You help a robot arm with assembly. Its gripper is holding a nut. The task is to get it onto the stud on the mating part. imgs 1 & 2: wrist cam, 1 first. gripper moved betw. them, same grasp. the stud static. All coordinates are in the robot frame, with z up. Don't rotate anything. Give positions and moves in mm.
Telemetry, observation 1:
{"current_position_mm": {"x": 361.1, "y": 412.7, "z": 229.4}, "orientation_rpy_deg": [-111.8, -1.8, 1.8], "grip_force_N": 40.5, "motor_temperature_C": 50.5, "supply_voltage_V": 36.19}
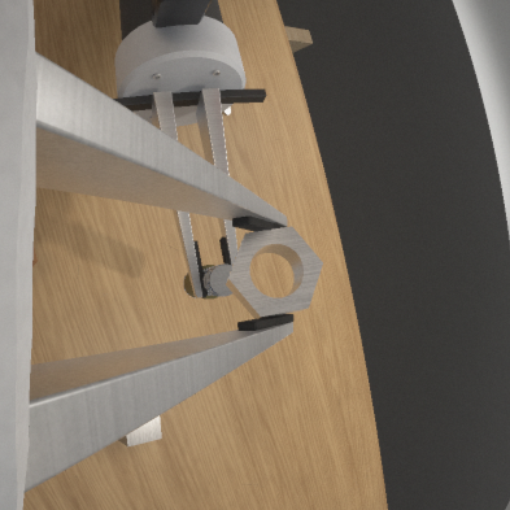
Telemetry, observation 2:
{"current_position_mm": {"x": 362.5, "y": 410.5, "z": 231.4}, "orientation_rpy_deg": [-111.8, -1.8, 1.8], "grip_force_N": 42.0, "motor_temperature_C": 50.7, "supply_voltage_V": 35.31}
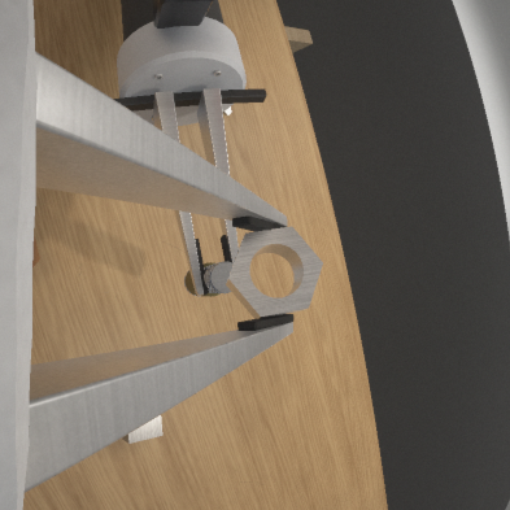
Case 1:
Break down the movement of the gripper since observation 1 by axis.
{"x": 1.4, "y": -2.2, "z": 2.0}
